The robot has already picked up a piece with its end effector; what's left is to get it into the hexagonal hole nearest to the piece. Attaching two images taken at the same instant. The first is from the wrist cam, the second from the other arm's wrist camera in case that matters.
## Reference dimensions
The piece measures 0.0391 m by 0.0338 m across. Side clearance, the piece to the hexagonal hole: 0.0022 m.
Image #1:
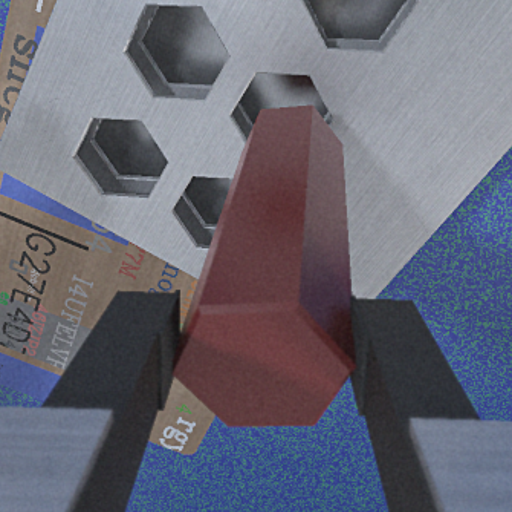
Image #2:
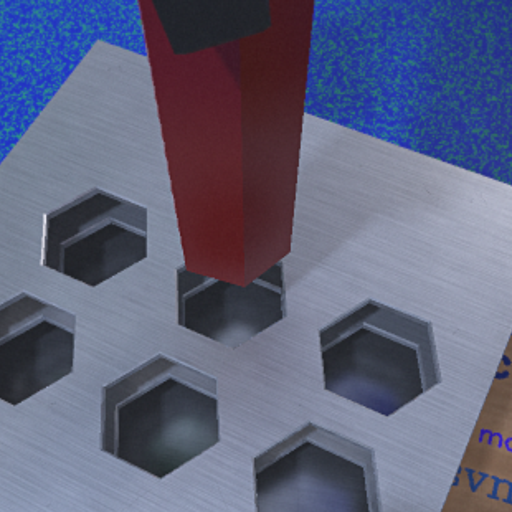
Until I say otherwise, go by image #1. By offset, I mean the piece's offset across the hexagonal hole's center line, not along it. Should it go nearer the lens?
Yes
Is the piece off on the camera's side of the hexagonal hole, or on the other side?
the other side
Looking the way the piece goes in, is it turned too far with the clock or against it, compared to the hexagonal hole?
Against it
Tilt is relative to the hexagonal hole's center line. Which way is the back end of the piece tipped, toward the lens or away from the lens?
Away from the lens
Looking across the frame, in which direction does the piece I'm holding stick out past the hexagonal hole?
To the right.
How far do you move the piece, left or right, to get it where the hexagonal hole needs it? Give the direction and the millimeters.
6.5 mm left
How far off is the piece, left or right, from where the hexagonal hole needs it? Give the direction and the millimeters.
6.5 mm right
